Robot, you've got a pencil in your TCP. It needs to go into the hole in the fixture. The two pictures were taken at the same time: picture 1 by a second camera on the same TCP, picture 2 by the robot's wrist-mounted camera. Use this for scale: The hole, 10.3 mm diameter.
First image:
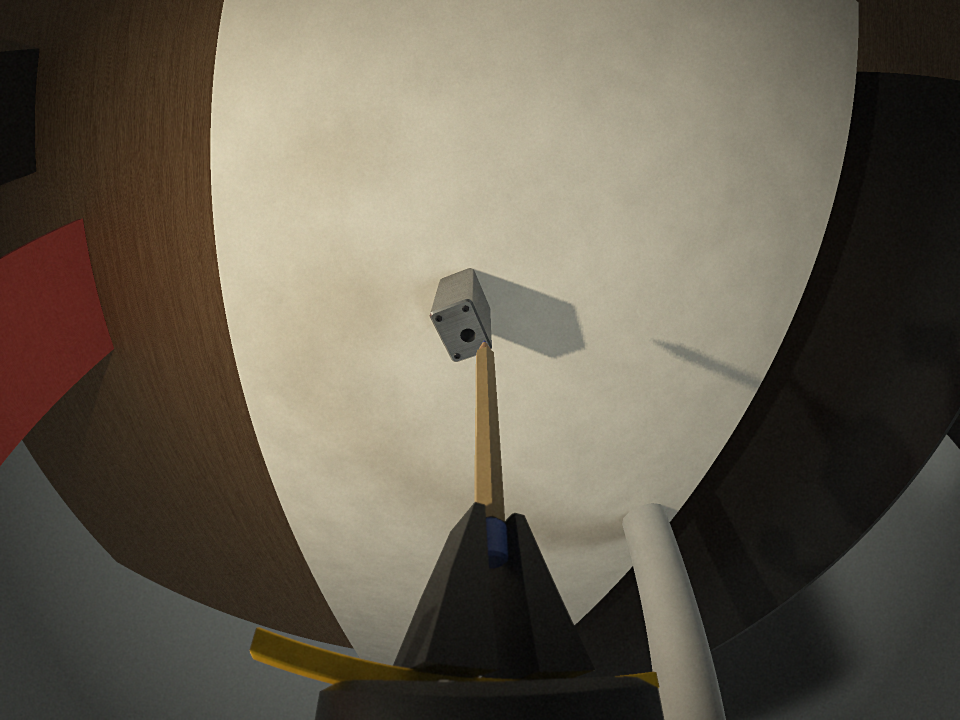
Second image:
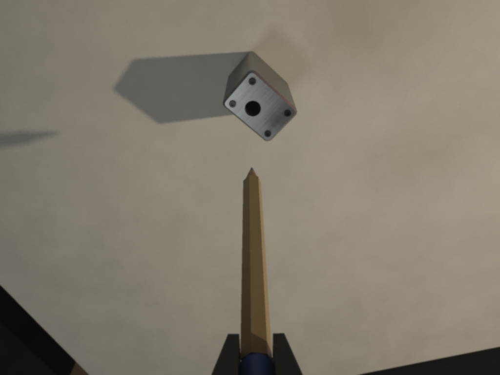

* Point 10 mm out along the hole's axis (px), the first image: [467, 343]
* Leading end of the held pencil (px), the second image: [251, 168]
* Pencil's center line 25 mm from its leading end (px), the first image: [485, 365]
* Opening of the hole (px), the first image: [468, 335]
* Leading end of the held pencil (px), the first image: [484, 341]
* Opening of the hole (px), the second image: [252, 108]
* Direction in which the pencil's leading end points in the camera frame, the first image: [0.00, -0.51, 0.86]
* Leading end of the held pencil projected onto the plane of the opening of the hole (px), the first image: [484, 309]
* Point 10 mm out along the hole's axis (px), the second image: [252, 113]
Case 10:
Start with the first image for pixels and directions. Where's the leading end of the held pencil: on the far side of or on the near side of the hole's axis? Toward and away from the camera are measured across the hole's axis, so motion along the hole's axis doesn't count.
Near side
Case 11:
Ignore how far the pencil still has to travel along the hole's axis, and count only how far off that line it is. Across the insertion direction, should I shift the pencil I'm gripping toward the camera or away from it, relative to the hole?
I should shift it away from the camera.
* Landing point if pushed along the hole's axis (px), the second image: [251, 139]
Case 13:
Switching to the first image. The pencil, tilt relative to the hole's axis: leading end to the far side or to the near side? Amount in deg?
1.8 deg to the far side
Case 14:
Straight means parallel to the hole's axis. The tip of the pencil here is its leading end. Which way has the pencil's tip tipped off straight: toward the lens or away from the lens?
Away from the lens, by 1.8°.
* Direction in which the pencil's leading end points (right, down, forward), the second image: [-0.01, -0.54, 0.84]
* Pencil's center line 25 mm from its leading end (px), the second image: [252, 192]
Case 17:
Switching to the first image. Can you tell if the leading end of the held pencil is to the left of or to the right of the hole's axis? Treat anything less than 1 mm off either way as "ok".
Right
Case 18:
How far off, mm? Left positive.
-10 mm
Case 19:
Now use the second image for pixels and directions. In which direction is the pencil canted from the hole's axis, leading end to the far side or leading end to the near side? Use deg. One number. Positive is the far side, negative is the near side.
-1.8
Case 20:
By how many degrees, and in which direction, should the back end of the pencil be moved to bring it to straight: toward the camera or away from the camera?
1.8°, toward the camera
